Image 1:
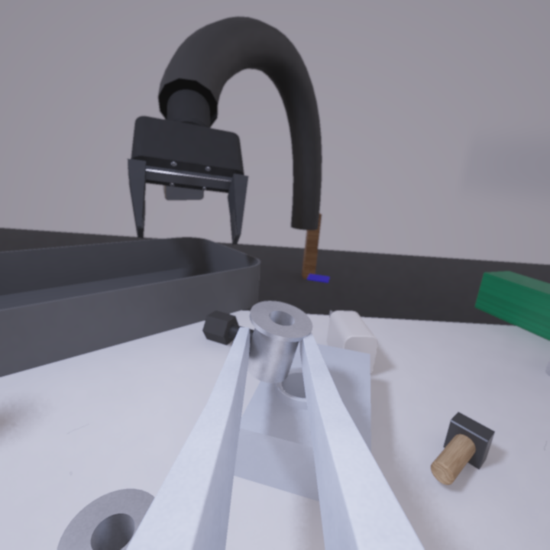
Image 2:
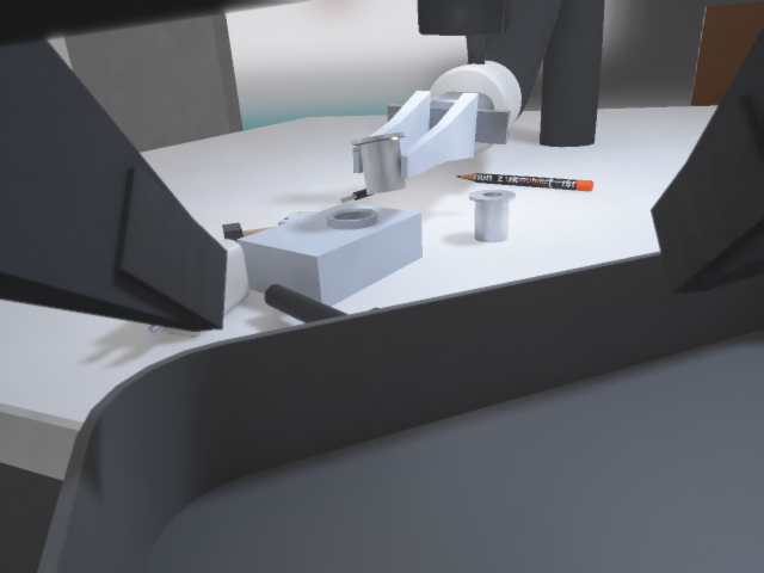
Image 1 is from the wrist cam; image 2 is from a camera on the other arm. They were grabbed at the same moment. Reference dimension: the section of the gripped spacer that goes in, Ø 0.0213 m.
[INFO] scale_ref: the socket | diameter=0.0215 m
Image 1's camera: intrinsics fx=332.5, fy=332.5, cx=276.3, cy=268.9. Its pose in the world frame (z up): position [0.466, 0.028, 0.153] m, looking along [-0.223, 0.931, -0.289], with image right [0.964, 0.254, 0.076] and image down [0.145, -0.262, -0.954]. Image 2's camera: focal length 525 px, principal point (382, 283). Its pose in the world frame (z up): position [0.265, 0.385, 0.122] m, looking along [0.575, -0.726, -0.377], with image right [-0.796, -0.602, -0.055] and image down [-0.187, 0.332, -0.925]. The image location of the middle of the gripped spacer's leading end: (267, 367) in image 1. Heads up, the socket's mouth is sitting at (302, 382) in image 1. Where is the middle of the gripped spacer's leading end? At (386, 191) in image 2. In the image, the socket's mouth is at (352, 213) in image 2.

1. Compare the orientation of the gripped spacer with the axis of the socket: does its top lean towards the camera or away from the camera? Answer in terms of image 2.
Away

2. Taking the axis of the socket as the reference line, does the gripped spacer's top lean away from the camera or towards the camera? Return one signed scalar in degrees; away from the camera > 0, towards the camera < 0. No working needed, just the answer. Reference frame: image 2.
10

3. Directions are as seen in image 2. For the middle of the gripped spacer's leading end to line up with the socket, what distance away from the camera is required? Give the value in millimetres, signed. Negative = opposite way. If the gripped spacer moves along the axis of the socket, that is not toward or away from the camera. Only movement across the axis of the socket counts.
2.1

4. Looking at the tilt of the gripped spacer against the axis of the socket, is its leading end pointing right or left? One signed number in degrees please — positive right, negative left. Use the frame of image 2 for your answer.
6

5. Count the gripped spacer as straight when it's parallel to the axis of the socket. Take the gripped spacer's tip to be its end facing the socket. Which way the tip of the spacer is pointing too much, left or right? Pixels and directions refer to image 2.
It points too much to the right.

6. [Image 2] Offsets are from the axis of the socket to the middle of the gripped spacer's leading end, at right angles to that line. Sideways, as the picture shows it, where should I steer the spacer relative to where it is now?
Further left

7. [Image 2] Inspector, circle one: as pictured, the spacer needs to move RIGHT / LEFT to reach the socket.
Left
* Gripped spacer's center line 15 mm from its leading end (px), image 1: (274, 341)
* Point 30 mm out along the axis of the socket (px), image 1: (308, 329)
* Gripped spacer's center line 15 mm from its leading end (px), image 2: (382, 162)
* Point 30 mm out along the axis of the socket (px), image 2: (347, 158)
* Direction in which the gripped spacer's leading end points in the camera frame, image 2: [0.16, 0.96, 0.21]
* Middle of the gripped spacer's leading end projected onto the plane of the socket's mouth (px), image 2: (387, 212)
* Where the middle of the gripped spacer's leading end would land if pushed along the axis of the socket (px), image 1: (265, 387)

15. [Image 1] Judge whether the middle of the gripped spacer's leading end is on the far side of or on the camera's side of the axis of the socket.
Camera's side

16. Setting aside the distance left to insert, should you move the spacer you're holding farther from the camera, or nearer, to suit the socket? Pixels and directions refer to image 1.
Farther
